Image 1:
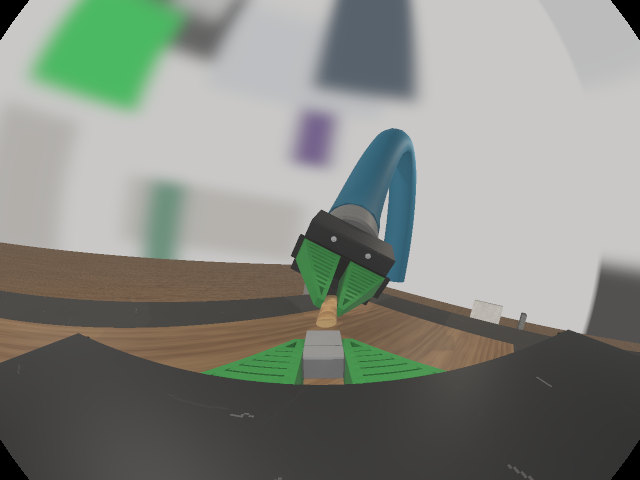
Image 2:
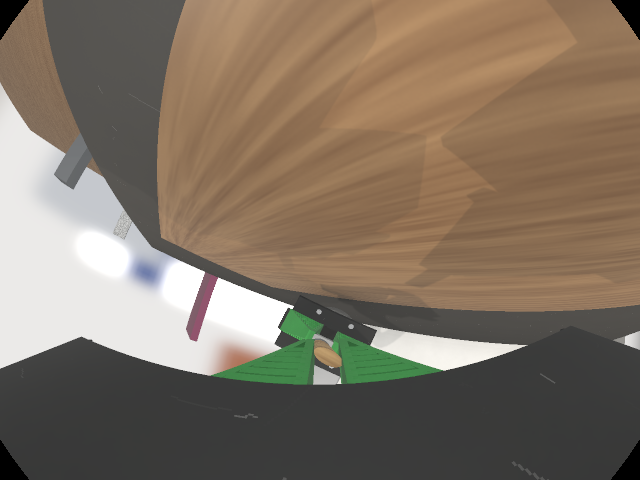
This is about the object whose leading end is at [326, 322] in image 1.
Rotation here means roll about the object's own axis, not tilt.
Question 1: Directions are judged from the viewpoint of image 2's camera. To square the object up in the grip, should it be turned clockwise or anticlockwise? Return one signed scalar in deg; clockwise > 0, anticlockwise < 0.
-32

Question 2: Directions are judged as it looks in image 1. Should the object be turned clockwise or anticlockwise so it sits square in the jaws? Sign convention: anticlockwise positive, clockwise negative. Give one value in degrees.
-32

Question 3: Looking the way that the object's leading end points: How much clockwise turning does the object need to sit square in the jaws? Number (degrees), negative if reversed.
-32
